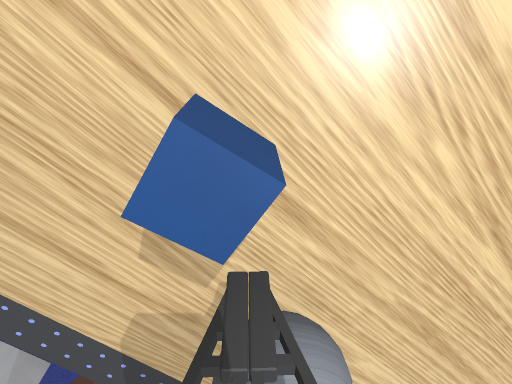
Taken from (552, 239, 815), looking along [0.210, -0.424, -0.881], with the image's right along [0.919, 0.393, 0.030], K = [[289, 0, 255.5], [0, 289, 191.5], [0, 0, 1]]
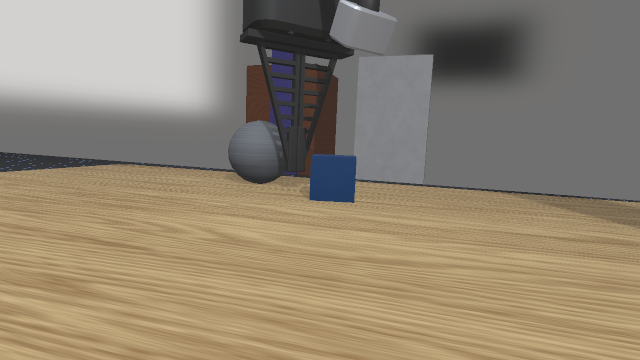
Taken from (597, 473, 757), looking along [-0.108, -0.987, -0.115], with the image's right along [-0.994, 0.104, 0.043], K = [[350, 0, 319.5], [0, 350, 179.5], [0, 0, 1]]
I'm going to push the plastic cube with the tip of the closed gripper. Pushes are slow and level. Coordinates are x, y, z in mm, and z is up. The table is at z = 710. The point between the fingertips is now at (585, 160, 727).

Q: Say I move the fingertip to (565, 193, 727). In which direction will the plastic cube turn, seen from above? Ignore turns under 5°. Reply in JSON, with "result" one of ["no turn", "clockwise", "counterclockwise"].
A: {"result": "no turn"}

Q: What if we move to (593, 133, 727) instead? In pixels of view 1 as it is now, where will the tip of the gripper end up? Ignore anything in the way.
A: (240, 322)

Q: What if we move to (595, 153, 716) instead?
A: (262, 275)

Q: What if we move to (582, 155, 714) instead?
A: (237, 261)
